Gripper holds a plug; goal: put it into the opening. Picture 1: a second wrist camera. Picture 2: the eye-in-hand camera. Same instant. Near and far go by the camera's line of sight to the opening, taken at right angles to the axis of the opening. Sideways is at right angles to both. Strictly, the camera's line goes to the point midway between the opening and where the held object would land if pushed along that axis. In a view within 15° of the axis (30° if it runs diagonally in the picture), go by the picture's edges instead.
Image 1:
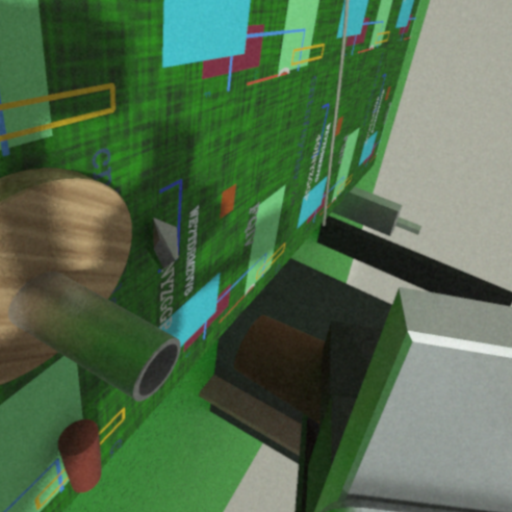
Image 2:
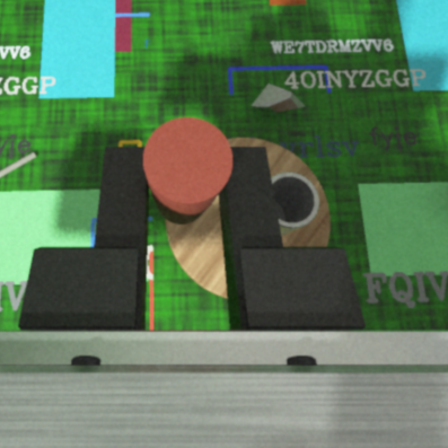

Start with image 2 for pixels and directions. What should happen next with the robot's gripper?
Shift the plug 42 mm to the right and 7 mm toward the top of the picture. Then slide it straight in.
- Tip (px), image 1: (250, 342)
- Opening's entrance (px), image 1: (159, 369)
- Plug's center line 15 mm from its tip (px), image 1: (300, 368)
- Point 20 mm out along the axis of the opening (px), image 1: (207, 397)
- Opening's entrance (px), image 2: (290, 199)
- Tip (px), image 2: (181, 199)
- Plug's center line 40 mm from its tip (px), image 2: (187, 163)
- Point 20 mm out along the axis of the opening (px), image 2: (306, 188)
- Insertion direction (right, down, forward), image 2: [0.00, 0.27, 0.96]
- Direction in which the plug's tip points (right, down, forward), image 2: [0.00, 0.27, 0.96]
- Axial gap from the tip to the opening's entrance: 35 mm
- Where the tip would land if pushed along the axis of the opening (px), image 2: (178, 217)
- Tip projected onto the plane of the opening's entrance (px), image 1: (146, 286)
